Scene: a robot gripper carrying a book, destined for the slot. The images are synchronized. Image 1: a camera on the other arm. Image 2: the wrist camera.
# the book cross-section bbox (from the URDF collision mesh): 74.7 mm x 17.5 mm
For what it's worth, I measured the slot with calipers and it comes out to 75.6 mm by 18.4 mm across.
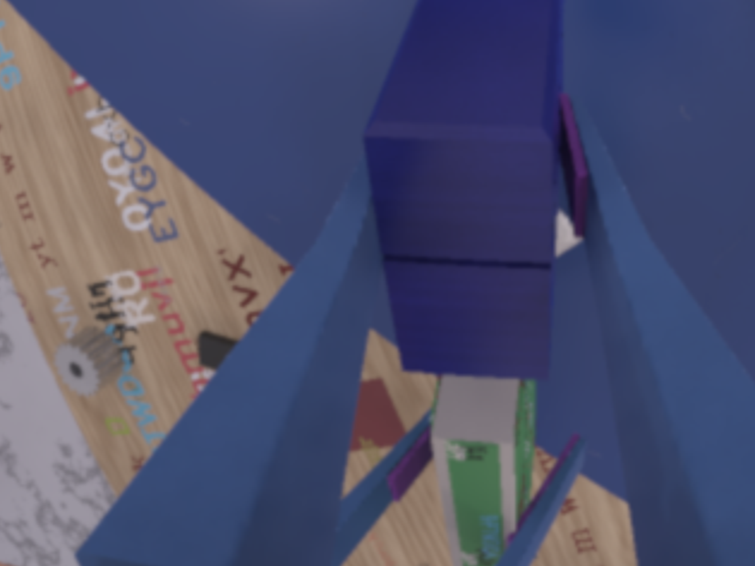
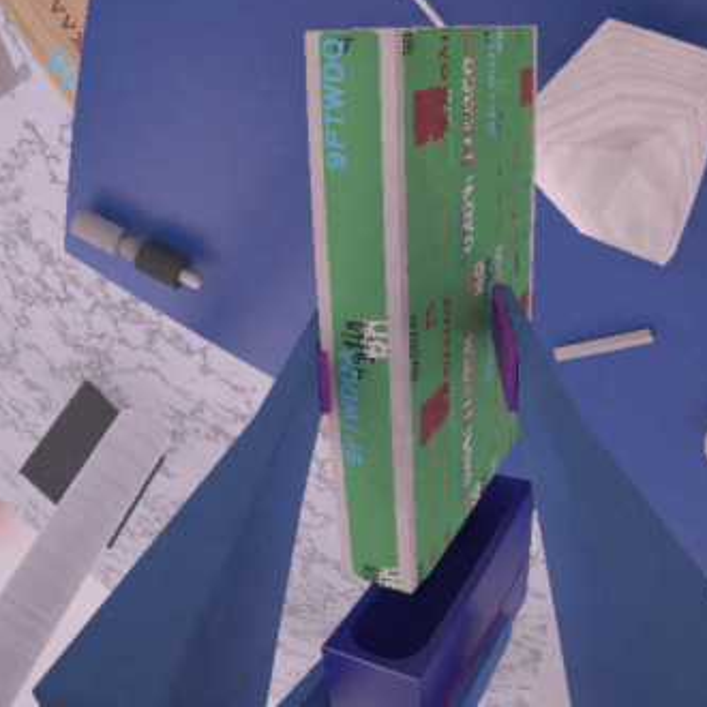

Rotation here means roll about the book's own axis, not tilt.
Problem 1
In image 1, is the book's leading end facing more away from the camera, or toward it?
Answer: toward
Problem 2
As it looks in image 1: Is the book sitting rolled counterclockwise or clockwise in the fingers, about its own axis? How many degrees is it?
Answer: 25 degrees counterclockwise
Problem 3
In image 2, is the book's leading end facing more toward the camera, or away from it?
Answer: away
